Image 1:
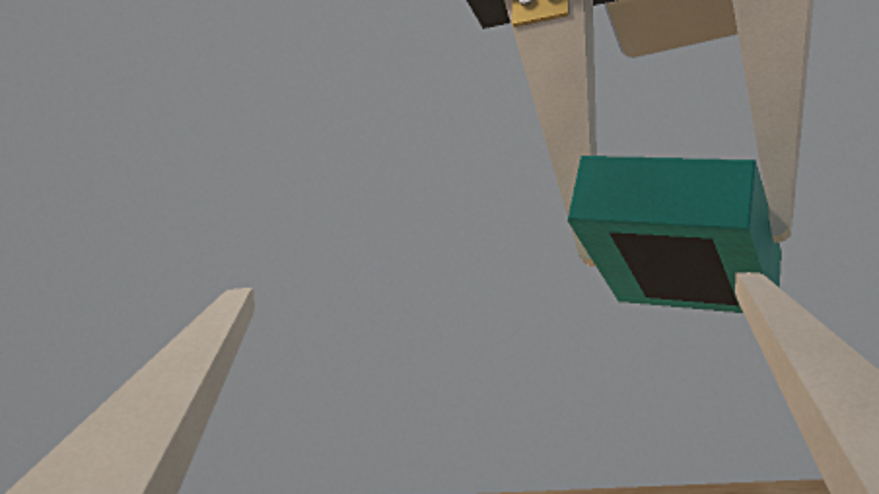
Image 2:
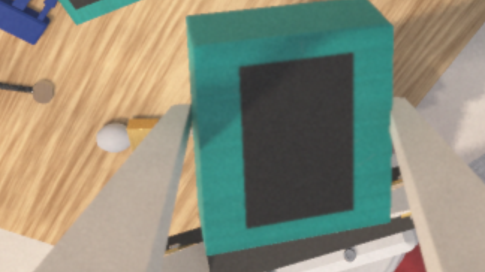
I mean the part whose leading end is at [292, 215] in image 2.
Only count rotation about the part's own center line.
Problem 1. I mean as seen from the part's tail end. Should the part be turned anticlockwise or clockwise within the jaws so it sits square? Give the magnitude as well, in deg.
Clockwise, 12°
